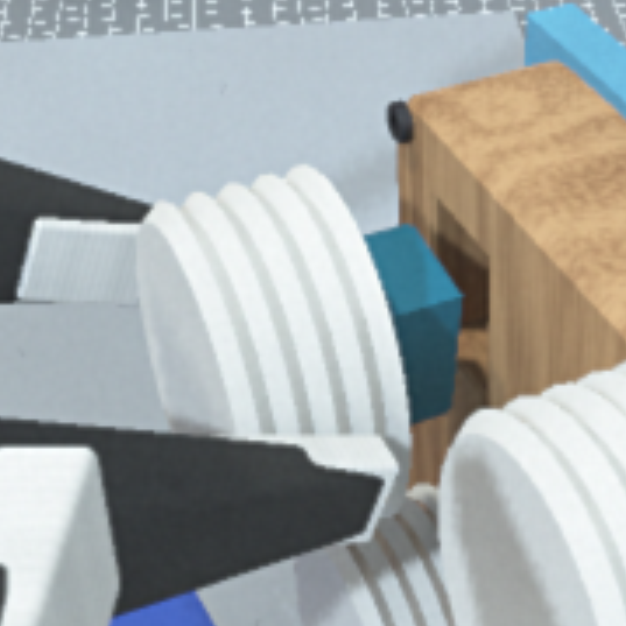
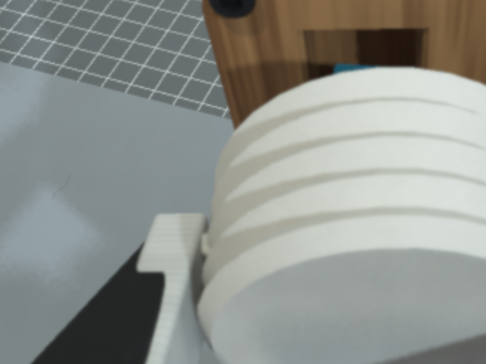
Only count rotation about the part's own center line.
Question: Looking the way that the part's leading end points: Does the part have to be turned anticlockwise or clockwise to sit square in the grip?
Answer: anticlockwise
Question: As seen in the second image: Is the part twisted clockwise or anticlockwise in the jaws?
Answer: clockwise
